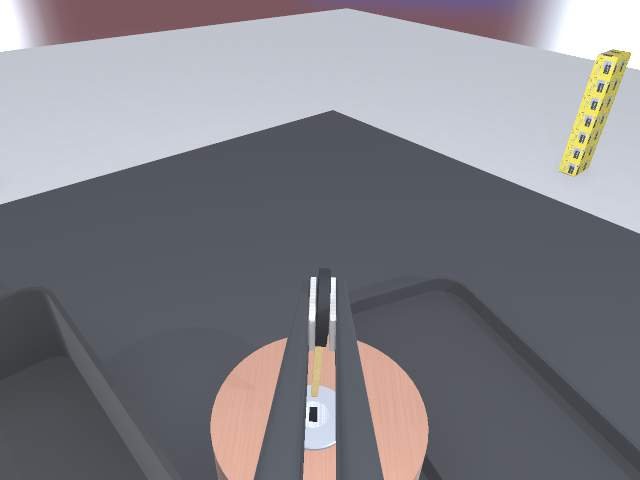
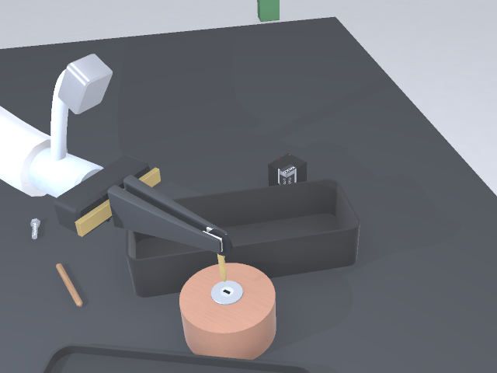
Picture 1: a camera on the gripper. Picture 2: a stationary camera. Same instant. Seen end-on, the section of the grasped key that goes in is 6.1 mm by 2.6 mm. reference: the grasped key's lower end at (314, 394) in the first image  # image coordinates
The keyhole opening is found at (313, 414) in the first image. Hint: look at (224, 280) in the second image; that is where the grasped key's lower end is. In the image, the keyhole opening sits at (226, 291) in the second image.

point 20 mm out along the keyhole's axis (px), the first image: (314, 380)
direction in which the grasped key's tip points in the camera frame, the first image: [-0.07, 0.81, 0.58]
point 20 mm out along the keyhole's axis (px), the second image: (225, 275)
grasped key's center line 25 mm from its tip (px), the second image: (221, 260)
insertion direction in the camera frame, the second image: [0.04, 0.82, 0.58]
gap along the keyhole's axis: 0.0130 m
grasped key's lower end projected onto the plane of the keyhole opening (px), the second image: (225, 291)
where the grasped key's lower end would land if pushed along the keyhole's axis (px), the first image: (313, 416)

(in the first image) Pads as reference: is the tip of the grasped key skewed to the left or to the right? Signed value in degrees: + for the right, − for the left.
-3

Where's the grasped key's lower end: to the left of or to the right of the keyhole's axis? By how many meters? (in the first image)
0.0001 m right

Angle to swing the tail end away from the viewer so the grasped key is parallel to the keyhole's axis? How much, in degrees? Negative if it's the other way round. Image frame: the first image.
1

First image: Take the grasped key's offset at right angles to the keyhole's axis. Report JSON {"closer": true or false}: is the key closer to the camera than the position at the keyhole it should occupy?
{"closer": true}

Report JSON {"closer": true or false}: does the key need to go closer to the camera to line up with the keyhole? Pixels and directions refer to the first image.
{"closer": false}

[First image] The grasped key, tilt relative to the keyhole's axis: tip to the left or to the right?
left

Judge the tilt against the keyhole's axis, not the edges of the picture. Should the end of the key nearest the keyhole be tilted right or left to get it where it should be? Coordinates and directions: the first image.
right
